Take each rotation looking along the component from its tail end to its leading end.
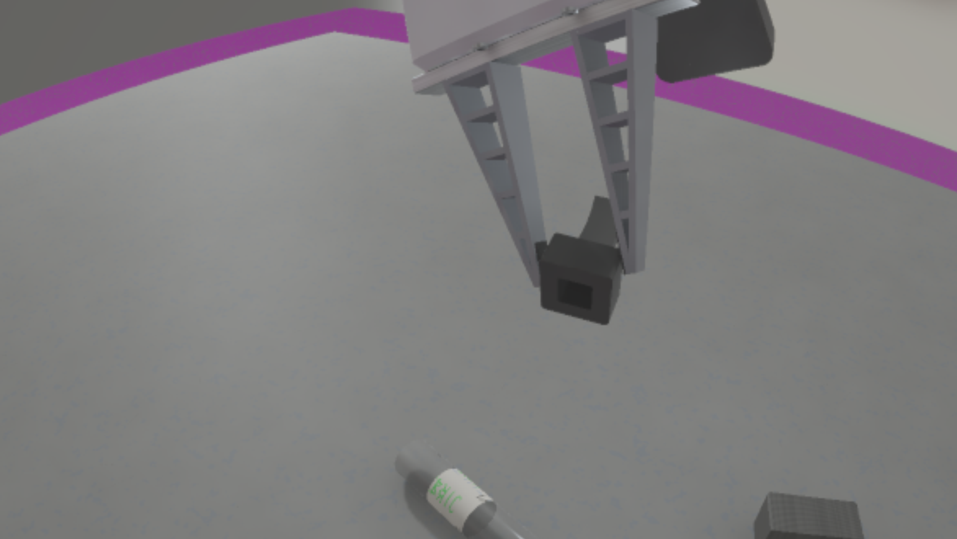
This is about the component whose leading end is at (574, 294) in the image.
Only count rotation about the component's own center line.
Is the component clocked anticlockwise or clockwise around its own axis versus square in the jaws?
anticlockwise

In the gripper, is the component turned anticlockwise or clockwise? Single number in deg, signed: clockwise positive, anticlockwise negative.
-30
